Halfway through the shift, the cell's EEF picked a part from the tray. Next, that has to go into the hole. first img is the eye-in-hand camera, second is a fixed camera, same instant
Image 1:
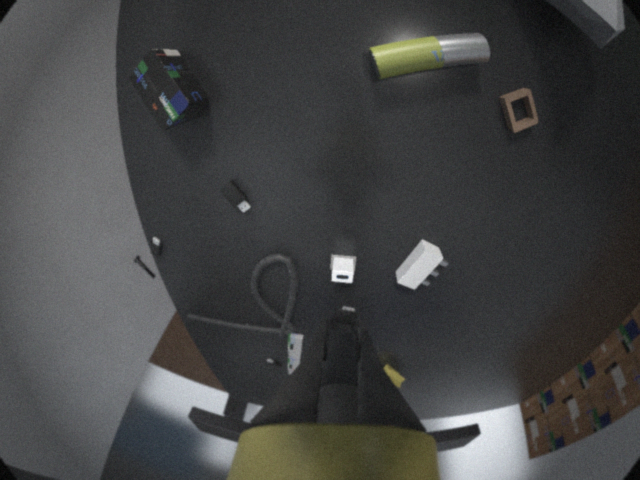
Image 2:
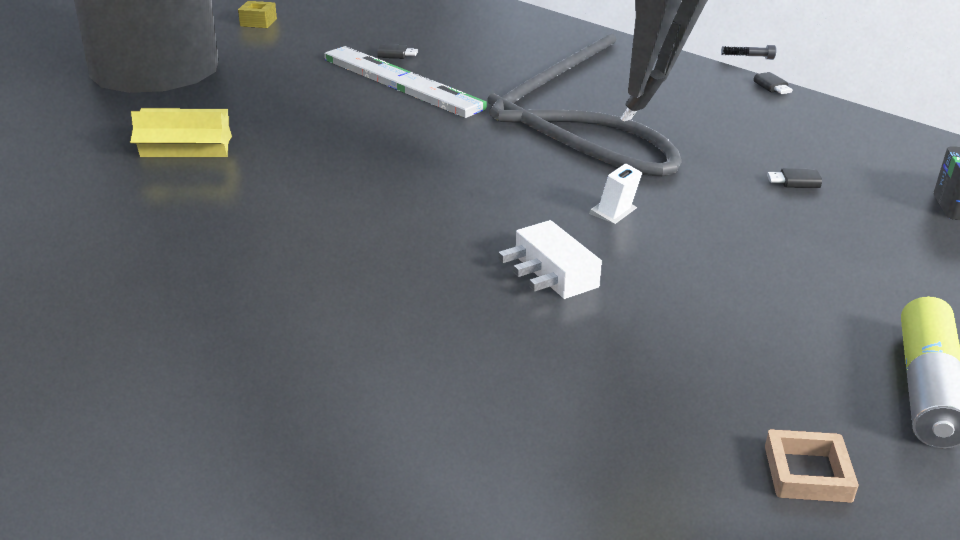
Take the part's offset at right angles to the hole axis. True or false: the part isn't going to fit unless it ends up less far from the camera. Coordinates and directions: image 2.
False
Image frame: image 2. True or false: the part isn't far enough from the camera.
True
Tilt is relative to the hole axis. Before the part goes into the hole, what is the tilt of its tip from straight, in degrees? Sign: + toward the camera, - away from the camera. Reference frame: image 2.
+7°
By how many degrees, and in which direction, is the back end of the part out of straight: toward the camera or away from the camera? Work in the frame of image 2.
7°, away from the camera
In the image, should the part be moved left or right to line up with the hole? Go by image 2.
Right
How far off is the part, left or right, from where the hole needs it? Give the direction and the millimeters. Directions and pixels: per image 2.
7.2 mm left
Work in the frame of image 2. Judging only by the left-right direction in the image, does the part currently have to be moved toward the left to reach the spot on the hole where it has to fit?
No
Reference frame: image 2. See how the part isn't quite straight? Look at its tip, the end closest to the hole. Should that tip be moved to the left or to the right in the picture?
Right
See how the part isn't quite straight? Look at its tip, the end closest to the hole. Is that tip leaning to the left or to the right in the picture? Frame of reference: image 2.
Left
